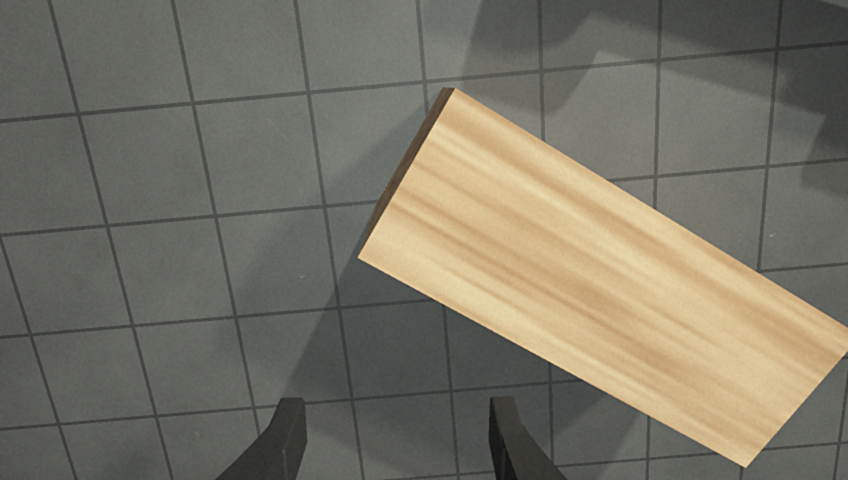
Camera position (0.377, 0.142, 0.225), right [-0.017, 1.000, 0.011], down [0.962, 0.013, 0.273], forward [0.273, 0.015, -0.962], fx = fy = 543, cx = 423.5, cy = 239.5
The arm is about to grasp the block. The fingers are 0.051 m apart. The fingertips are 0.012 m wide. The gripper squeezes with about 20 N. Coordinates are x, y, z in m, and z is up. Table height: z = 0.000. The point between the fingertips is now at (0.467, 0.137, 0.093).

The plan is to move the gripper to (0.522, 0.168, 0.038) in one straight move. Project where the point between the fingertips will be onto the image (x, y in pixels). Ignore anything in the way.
(476, 458)

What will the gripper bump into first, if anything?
Nothing

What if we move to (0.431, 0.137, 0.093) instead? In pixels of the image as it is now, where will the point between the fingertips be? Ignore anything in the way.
(398, 300)

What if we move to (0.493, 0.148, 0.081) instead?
(432, 468)

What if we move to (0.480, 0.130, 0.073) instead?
(376, 419)

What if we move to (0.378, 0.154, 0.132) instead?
(492, 96)
